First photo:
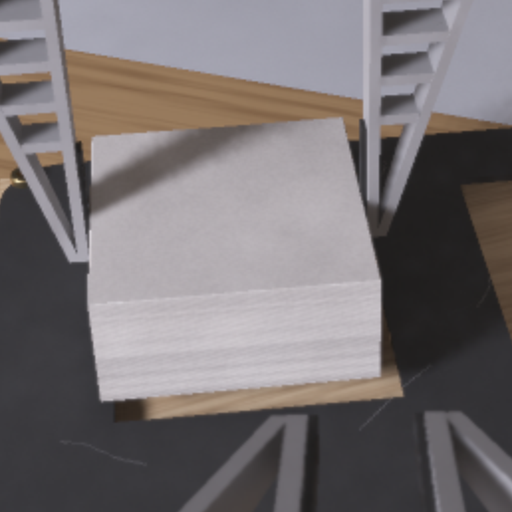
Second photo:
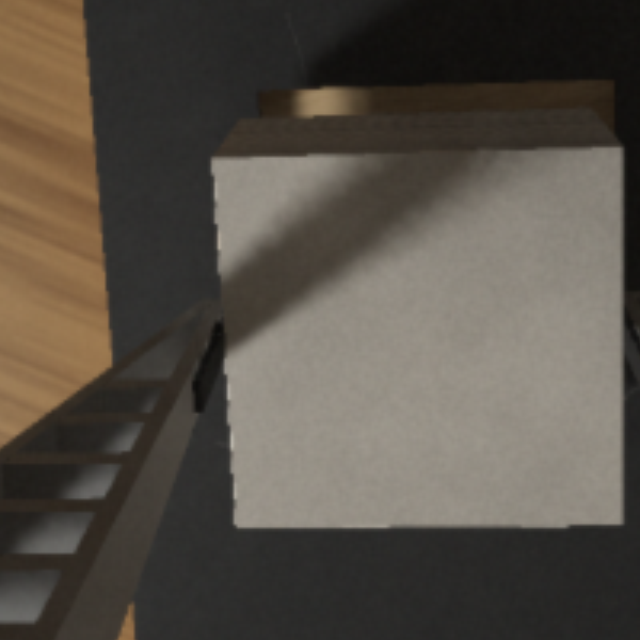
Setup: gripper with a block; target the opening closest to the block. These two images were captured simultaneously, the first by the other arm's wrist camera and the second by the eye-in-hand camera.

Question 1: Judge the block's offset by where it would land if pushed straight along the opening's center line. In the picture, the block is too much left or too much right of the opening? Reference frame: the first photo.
Too much left
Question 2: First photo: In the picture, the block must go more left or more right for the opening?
More right
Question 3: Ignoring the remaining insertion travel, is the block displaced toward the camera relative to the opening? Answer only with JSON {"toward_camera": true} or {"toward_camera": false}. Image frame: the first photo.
{"toward_camera": true}
